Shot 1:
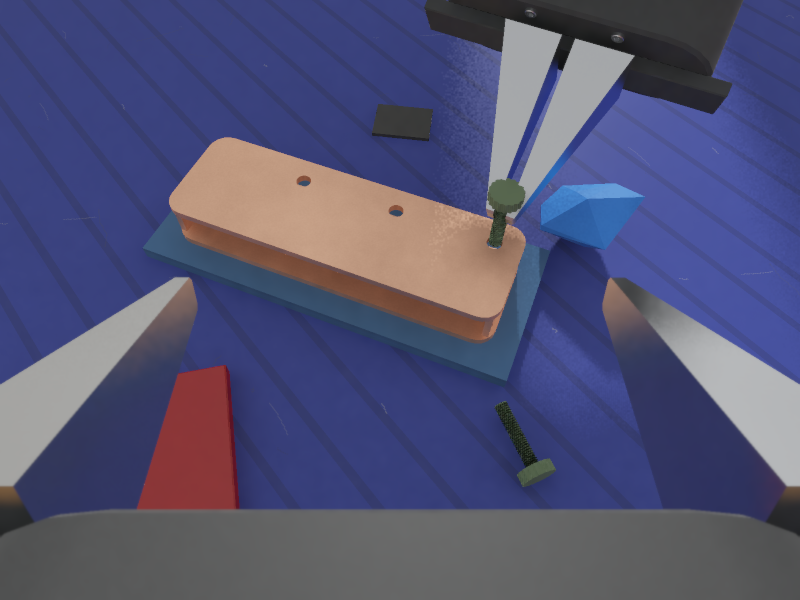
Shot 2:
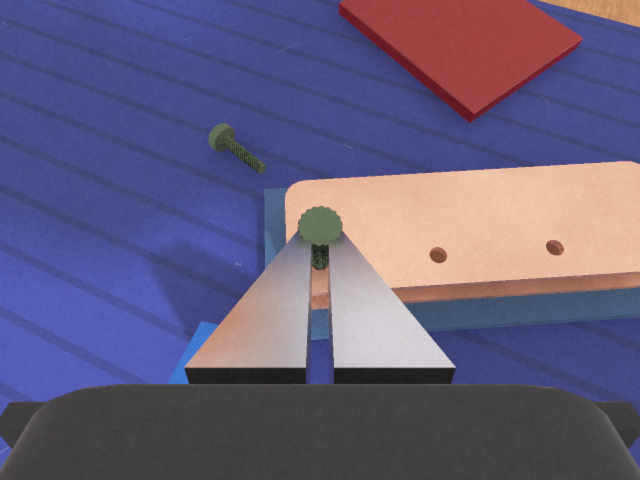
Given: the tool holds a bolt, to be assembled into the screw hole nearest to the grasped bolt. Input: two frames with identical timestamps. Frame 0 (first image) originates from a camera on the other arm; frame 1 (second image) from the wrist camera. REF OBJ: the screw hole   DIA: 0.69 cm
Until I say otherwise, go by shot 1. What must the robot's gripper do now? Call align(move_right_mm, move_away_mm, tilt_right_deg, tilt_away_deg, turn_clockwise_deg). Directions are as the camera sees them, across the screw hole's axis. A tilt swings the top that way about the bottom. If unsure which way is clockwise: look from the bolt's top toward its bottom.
align(-0.2, -0.4, 0, 0, 0)
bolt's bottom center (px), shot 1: [495, 241]
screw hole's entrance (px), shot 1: [494, 242]
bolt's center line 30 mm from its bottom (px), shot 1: [506, 195]
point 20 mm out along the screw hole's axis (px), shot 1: [501, 213]
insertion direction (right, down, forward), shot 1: [-0.02, 0.52, 0.85]
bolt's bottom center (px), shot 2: [320, 263]
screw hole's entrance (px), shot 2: [320, 262]
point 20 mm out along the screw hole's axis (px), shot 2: [320, 241]
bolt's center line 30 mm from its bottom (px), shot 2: [320, 228]
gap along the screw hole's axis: 0.2 mm
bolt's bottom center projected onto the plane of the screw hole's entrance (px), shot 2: [320, 263]
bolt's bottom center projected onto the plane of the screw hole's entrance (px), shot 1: [495, 242]
